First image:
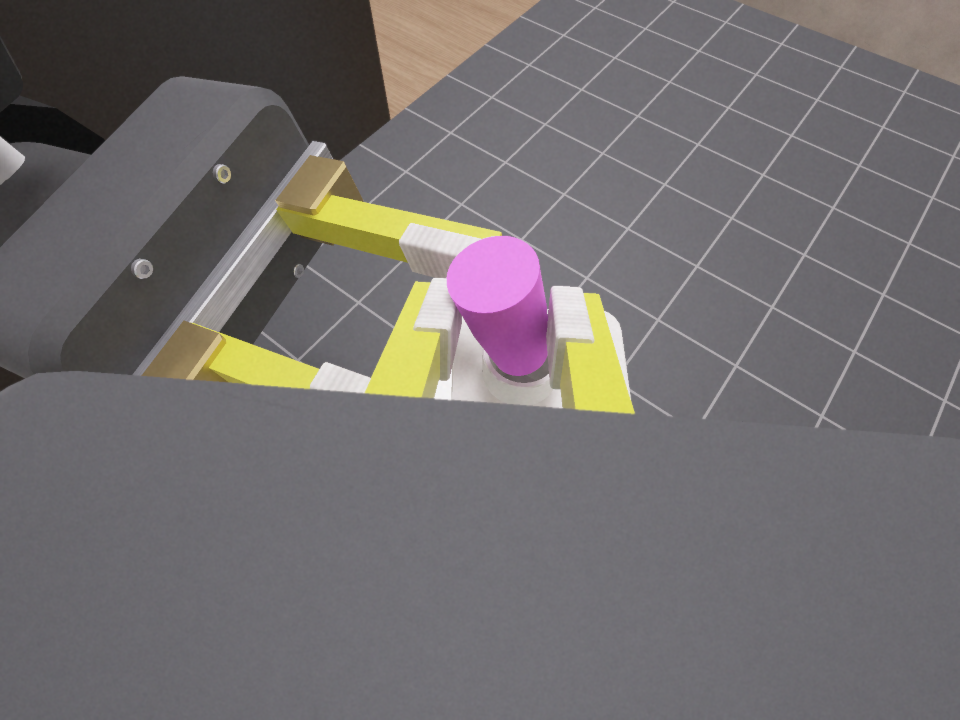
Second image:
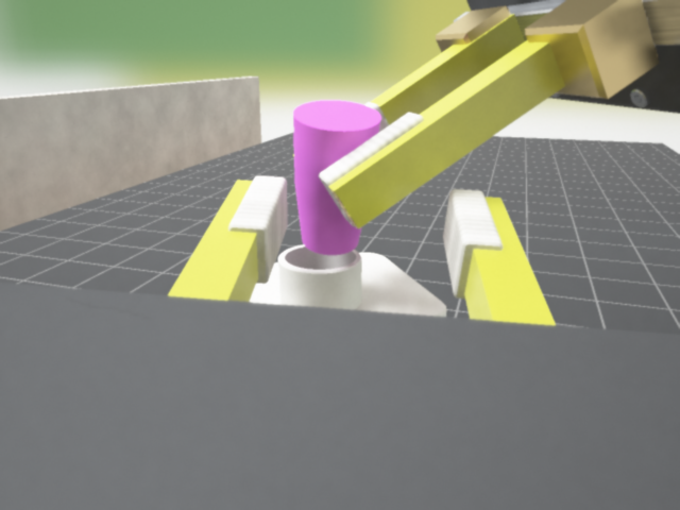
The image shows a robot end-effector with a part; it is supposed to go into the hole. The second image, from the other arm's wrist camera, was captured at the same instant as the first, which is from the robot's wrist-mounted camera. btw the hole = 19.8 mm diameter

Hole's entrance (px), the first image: (523, 351)
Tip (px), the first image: (520, 350)
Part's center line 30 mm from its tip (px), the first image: (496, 285)
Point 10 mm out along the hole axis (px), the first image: (525, 333)
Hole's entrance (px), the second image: (320, 256)
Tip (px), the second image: (330, 239)
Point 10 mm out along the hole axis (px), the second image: (319, 221)
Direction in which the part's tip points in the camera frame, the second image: [-0.06, 0.82, 0.57]
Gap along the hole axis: 4.9 mm
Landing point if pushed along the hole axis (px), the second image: (330, 256)
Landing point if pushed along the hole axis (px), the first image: (519, 359)

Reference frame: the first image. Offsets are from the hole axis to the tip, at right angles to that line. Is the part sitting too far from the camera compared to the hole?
No

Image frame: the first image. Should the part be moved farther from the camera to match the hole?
Yes

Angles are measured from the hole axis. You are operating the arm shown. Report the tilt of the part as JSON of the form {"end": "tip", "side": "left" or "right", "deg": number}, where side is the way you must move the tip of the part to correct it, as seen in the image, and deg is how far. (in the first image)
{"end": "tip", "side": "left", "deg": 14}

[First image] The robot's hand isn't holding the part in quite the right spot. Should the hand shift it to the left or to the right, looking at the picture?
It should shift it to the right.

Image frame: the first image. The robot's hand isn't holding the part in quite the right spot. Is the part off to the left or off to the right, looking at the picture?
It's off to the left.
